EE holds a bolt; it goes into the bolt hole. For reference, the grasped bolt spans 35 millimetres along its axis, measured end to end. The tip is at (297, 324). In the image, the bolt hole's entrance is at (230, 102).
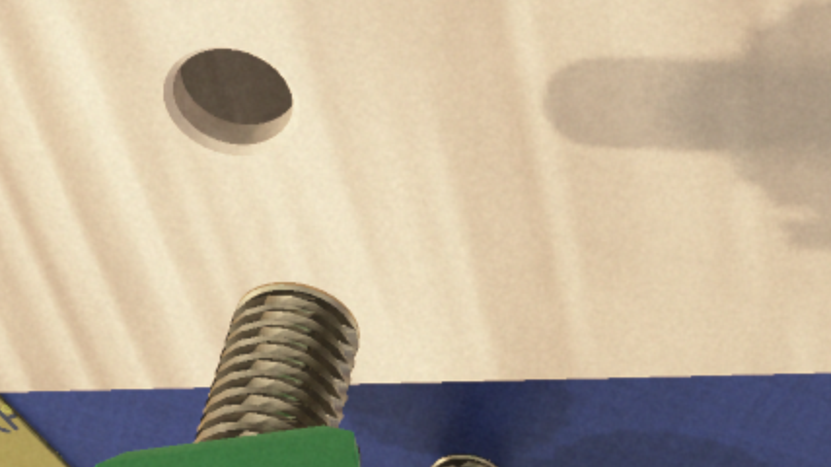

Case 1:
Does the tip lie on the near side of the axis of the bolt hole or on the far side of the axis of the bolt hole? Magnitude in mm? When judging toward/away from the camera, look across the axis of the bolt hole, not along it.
near side, 4.5 mm

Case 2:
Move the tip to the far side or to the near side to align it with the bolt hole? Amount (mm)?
far side, 4.5 mm

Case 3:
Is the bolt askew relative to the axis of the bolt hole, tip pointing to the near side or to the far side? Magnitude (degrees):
near side, 1.0 deg
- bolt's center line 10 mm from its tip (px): (269, 427)
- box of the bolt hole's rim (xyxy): [171, 53, 291, 149]
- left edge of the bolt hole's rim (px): (171, 85)
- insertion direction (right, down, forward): [0.19, -0.66, 0.72]
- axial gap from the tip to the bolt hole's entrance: 27.2 mm
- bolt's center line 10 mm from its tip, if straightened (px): (271, 426)
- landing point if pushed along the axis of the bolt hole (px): (354, 99)
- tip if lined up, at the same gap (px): (156, 323)
